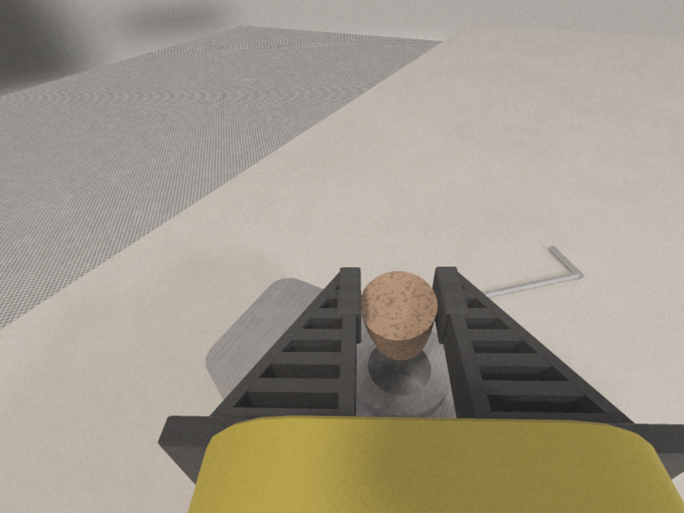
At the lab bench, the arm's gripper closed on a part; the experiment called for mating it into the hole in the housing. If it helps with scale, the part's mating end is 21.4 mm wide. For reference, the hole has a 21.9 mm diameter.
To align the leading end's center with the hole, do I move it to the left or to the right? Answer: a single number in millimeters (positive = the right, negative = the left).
0.9
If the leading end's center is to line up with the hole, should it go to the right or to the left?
right
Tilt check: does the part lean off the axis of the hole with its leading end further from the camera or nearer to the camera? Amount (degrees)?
14° further
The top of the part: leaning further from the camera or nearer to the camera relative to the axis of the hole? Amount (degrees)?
14° nearer
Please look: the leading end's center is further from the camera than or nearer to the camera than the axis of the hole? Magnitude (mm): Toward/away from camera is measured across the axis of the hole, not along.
6.5 mm further
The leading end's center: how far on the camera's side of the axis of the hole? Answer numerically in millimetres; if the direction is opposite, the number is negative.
-6.5
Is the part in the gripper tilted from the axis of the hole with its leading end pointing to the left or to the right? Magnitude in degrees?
3° right
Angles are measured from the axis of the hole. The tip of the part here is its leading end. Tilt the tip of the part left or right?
Left
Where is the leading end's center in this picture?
(399, 333)
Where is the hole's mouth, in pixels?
(399, 365)
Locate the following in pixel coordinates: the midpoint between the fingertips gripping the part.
(396, 282)
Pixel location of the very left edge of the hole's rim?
(368, 361)
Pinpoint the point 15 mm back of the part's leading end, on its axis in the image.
(398, 315)
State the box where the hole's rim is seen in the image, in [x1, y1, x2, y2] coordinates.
[367, 339, 431, 395]
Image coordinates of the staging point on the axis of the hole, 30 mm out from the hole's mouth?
(404, 310)
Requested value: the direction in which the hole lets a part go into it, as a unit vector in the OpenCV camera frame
[0.05, 0.75, 0.66]
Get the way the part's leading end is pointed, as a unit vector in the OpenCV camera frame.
[0.15, 0.56, 0.81]
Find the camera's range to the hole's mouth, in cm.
13.7 cm
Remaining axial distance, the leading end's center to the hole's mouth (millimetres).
9.6 mm
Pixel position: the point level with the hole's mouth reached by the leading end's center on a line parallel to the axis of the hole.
(398, 350)
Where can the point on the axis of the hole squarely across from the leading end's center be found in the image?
(400, 350)
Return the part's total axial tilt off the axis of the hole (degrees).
15
